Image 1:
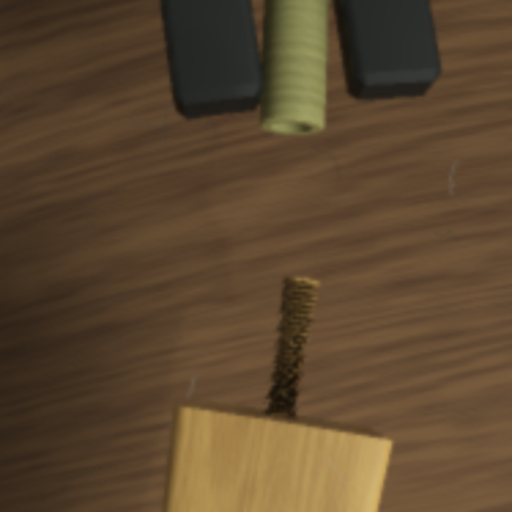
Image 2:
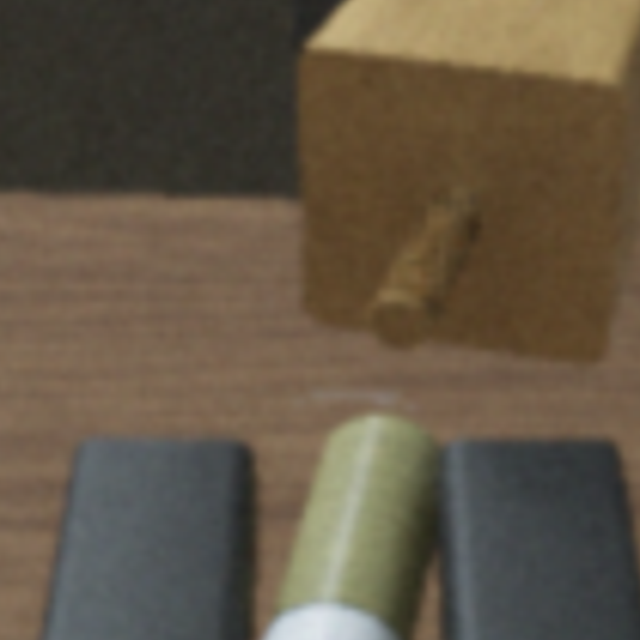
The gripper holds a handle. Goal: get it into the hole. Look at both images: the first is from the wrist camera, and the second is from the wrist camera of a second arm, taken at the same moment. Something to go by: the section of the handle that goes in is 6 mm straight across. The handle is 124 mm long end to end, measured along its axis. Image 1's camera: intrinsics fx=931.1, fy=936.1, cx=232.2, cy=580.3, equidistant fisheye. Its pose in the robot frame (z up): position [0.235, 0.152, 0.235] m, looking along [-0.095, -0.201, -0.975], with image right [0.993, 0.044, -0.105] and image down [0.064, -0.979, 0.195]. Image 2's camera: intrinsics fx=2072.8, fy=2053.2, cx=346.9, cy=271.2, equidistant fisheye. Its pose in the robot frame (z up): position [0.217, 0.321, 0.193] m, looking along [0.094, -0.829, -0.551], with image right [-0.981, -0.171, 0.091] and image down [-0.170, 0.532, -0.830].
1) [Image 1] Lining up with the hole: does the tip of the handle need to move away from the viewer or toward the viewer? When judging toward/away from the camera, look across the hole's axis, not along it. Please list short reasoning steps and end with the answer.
Image 1: tip at (301, 279), hole at (291, 127)
Image 2: tip at (399, 324), hole at (387, 466)
Let g be the gap along the axis, d the offset away from image 1's camera, and s the offset to the right in image 1
s ≈ 2.5 mm
In image 1 it looks 23.8 mm out along the axis: 0.97 g + 0.25 d = 23.8
In image 2 it looks 12.6 mm out along the axis: 0.6 g - 0.79 d - 0.11 s = 12.6
Solving: g = 24.0 mm, d = 2.0 mm
=> Toward
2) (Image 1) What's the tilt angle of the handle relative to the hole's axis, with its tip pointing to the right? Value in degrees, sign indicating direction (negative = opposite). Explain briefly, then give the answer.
Tip at (301, 279)
30 mm back along its center line: (271, 467)
If it were straight, that would be at (292, 469)
The difference has a component of 21.1 px to the left
At about 6.29 px/mm, that's 21.1 / 6.29 = 3.4 mm
Its tail end leans asin(3.4 / 30) = 7° that way, so its tip points to the right
=> 7
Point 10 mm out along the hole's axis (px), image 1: (289, 188)
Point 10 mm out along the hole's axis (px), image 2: (405, 396)
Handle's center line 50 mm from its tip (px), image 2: (516, 90)
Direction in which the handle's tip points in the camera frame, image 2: [-0.28, 0.50, -0.82]
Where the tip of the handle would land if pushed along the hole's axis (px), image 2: (354, 483)
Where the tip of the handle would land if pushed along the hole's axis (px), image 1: (307, 131)
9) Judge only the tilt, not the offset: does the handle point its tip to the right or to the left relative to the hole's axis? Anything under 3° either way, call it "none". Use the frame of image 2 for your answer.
Left
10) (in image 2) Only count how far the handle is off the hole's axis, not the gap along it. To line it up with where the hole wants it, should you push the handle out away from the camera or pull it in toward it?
Pull in
